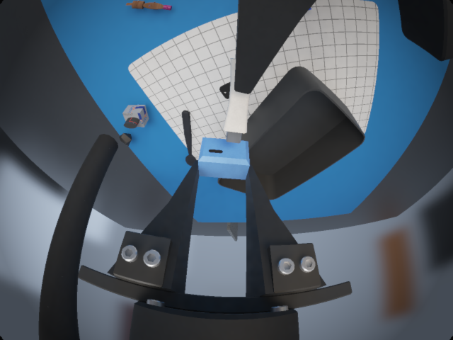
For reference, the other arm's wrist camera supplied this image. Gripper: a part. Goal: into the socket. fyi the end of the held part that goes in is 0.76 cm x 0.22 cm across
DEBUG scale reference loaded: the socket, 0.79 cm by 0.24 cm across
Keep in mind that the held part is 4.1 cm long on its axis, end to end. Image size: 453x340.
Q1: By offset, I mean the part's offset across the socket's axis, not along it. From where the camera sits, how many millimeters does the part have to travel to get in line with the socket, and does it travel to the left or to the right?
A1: 9 mm, to the left
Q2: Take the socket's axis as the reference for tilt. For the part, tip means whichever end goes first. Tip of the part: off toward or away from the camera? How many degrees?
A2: Toward, 11.9°
